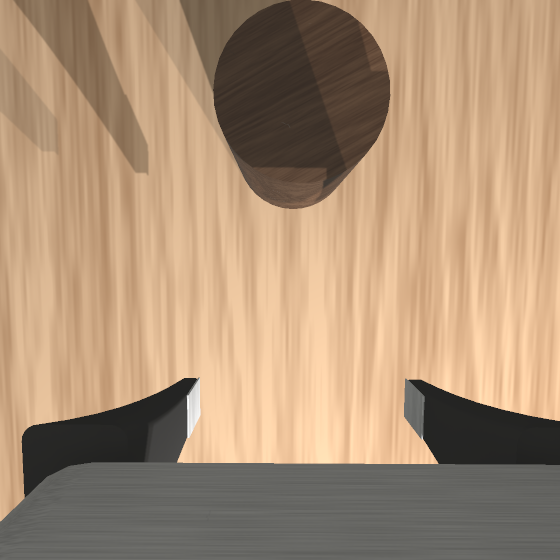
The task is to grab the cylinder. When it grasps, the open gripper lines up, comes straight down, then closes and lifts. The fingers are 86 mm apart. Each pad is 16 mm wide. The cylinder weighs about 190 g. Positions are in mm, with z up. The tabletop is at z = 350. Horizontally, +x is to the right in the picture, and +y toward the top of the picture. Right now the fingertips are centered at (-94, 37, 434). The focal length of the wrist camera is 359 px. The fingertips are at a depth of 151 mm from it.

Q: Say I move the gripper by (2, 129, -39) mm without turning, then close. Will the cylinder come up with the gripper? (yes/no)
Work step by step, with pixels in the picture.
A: Open fingertips: (216, 114) and (387, 116)
Their height above the table: 45 mm
Way in: clear.
The fingers overlap it by 40 mm from their tips.
Width at the pads: 69 mm
Once gripped, the pads press on it head-on.
Weight: about 190 g
Center of mass: (296, 130), 6 mm horizontally from the middle of where it's gripped
The pads can hold that.
Answer: yes
